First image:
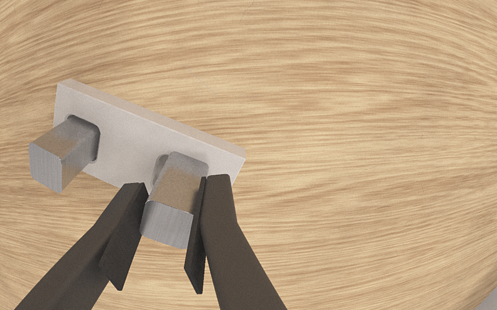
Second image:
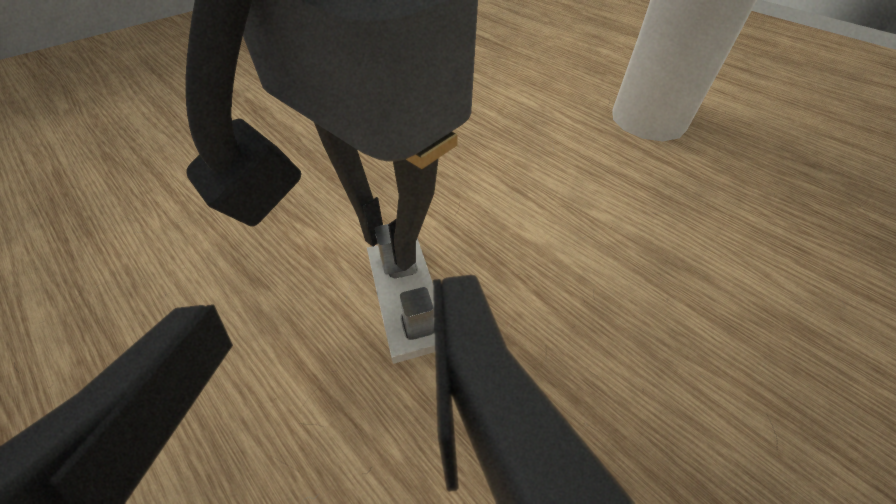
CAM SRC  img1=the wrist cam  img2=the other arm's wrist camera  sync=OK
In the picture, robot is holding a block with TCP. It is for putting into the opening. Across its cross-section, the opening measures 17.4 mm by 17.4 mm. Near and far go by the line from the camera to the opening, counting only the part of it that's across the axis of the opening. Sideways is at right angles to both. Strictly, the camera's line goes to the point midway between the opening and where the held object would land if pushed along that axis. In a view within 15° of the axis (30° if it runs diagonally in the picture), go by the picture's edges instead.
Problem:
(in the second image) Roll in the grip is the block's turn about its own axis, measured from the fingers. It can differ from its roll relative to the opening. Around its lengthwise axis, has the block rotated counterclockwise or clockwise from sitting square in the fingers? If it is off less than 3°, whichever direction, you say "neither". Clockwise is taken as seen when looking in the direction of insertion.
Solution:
Clockwise
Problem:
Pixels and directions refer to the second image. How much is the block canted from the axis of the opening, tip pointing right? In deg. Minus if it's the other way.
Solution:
0
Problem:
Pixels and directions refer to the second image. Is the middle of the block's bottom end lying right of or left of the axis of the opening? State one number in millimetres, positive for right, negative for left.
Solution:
-4.6
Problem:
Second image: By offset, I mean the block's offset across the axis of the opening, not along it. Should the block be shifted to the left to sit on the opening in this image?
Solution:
No
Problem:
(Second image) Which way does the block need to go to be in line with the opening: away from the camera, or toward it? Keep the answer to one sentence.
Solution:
It needs to go toward the camera.
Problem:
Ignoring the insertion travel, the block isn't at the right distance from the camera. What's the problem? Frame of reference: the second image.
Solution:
It's too far from the camera.
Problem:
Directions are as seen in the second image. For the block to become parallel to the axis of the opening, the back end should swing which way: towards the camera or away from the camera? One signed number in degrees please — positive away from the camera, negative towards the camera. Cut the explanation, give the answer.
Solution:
-1
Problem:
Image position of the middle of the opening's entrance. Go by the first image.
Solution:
(175, 179)
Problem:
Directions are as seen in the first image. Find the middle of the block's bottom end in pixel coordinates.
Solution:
(184, 173)
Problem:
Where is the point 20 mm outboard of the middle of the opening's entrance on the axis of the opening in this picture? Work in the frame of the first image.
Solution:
(162, 212)
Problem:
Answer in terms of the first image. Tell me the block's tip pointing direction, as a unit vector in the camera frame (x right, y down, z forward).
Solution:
[-0.05, -0.45, 0.89]
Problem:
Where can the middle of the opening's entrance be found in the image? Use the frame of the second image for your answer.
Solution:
(401, 265)
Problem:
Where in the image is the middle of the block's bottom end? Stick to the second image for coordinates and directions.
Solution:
(394, 263)
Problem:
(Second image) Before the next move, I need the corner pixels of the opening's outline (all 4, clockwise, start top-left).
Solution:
(385, 257), (411, 252), (418, 272), (391, 278)
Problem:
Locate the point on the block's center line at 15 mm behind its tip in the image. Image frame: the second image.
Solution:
(391, 248)
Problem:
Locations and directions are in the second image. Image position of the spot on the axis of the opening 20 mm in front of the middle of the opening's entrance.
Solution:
(399, 245)
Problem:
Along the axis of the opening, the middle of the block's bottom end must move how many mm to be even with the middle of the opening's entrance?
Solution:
0.3 mm
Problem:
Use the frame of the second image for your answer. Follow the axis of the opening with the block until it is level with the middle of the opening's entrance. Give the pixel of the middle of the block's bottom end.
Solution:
(394, 263)
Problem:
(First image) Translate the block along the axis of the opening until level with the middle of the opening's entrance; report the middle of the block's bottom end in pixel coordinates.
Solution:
(184, 173)
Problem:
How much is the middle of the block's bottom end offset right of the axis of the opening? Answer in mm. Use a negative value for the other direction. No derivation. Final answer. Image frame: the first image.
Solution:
+2.4
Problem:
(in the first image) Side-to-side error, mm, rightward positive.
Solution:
2.4 mm
